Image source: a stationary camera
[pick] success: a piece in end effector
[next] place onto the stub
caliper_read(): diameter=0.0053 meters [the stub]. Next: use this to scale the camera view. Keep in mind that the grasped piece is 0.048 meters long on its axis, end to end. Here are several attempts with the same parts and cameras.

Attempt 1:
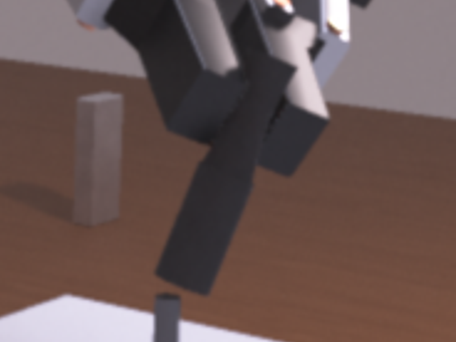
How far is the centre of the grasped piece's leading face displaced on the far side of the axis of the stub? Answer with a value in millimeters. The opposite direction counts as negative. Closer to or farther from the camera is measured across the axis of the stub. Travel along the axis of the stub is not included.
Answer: +1
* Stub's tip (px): (167, 296)

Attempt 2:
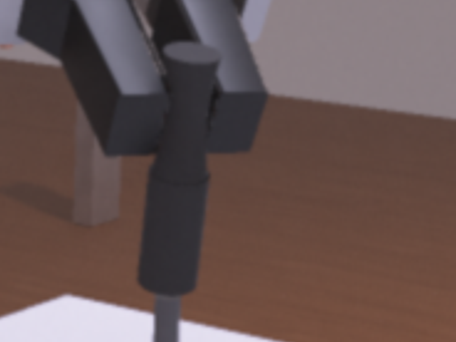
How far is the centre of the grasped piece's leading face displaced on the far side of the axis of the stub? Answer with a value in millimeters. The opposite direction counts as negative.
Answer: -1
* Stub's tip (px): (167, 296)

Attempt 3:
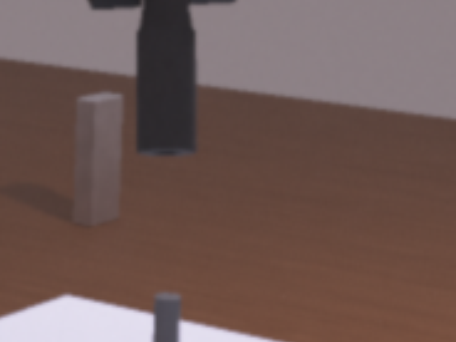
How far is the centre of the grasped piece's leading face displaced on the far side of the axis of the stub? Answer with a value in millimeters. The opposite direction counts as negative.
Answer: +4
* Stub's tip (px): (167, 296)

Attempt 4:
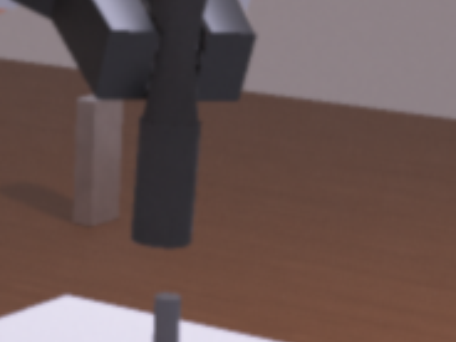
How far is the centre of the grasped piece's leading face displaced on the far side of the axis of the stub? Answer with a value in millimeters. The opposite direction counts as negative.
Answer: -4
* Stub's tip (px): (167, 296)

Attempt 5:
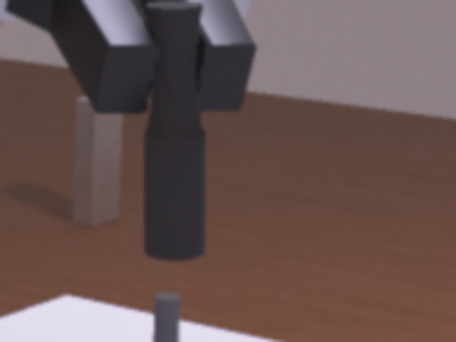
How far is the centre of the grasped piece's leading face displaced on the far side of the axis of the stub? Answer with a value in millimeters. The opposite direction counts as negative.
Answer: -4
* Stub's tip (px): (167, 296)

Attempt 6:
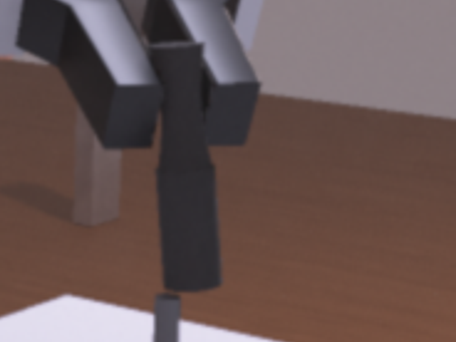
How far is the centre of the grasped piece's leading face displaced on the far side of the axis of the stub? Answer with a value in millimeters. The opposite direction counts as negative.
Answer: +4
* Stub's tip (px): (167, 296)

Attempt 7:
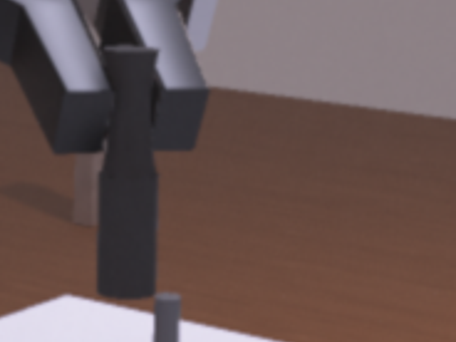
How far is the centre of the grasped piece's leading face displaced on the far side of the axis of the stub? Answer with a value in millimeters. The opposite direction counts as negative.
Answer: -1
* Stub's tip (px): (167, 296)

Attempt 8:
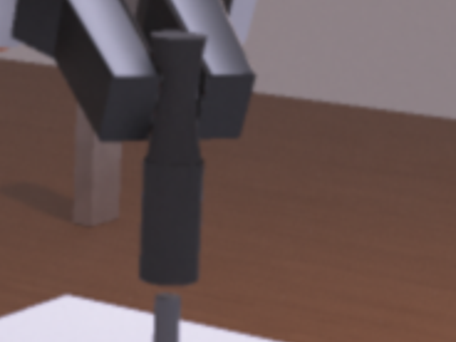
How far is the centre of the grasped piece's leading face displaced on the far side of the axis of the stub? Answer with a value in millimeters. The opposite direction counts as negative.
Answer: 0
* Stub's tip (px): (167, 296)
